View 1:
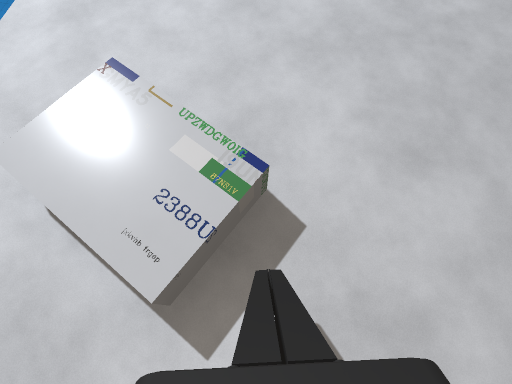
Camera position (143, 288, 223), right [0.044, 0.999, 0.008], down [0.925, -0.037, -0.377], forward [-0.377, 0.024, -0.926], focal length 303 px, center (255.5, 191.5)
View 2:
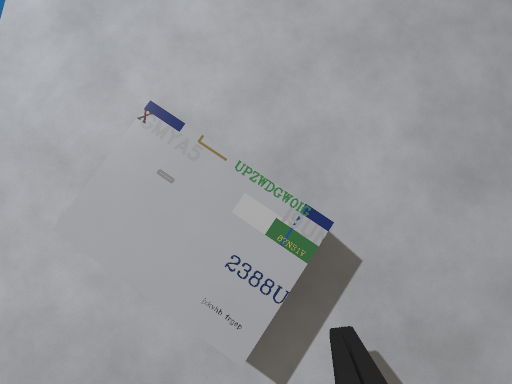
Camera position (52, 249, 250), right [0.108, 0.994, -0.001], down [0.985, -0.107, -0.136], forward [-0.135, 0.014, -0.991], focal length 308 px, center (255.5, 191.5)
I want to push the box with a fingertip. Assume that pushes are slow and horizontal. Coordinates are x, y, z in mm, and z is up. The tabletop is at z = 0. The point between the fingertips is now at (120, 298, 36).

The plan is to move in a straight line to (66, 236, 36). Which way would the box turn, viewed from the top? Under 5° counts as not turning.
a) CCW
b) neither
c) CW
b

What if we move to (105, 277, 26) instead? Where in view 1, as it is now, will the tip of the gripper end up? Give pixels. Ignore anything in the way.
(234, 253)

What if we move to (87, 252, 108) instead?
(163, 176)

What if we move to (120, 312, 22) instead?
(289, 274)

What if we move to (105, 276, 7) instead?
(234, 258)
